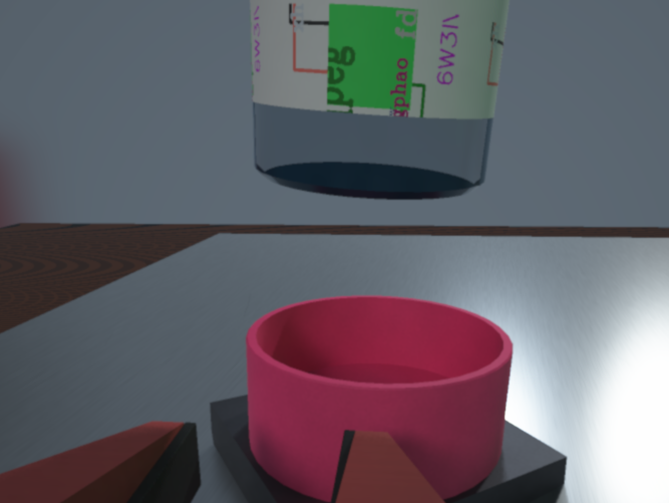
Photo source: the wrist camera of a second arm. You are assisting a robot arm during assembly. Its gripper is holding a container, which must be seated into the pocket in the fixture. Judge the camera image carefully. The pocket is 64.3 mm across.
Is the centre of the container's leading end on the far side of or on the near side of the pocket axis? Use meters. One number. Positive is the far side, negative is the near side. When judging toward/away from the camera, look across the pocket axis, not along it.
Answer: 0.001
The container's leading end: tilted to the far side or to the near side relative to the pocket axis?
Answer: far side
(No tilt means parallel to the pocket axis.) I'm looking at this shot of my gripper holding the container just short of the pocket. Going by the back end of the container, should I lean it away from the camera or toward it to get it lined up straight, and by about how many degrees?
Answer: Away from the camera, 5°
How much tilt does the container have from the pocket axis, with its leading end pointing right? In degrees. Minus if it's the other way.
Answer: -1
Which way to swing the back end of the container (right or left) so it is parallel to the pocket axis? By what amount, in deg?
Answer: left, 1°
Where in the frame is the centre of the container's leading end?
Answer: (370, 177)
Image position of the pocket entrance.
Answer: (380, 331)
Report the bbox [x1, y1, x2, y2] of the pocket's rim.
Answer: [256, 297, 502, 383]
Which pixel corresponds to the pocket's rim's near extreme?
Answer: (380, 383)
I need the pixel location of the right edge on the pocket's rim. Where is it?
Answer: (500, 335)
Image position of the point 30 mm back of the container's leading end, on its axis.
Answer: (377, 42)
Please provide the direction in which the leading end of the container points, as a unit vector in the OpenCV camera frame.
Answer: [-0.06, 0.92, 0.37]
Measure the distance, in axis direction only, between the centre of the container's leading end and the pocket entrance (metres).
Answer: 0.040 m
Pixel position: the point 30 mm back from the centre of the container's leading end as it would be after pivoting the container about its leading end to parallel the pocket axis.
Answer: (374, 43)
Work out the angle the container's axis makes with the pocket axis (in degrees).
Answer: 6°
